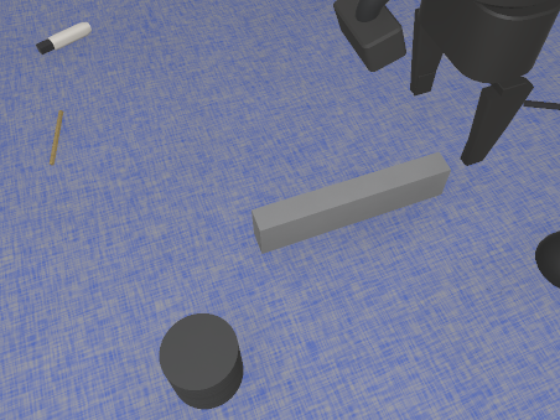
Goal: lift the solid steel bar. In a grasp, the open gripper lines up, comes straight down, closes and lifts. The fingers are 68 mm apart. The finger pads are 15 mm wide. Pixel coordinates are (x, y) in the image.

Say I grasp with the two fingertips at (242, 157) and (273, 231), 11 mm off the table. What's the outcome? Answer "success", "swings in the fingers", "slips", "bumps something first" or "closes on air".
bumps something first
